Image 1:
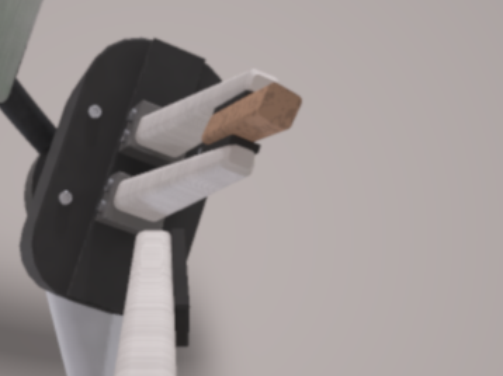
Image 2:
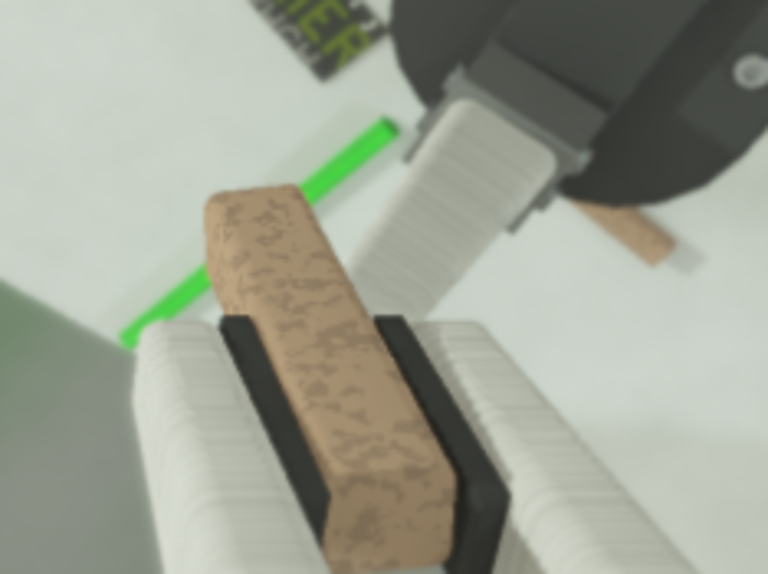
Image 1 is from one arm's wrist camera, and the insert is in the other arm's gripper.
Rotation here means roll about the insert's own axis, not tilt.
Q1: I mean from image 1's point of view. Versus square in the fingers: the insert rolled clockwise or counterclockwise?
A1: Clockwise
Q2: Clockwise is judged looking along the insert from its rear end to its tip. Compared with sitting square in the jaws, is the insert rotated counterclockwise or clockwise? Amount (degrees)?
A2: 7.6° counterclockwise
